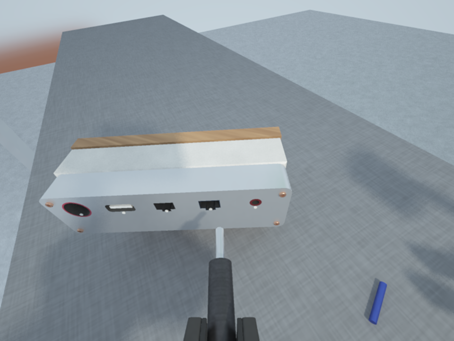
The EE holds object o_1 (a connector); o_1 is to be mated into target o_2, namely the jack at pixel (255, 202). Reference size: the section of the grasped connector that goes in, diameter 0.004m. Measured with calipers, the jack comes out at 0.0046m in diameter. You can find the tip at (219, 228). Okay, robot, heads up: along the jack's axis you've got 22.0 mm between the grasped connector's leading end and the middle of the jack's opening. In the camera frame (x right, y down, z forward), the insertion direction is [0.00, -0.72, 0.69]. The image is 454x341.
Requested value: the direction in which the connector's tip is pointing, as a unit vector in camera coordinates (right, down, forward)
[-0.04, -0.63, 0.77]

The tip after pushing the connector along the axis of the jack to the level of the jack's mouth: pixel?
(220, 193)

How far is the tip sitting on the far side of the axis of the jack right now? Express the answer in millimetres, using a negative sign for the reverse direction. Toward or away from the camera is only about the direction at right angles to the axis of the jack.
-10

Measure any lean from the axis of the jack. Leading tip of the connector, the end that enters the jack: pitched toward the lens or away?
Away

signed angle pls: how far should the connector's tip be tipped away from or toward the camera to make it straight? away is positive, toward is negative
-7°

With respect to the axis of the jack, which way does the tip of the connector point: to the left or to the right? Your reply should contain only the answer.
left

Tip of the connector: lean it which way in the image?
Right
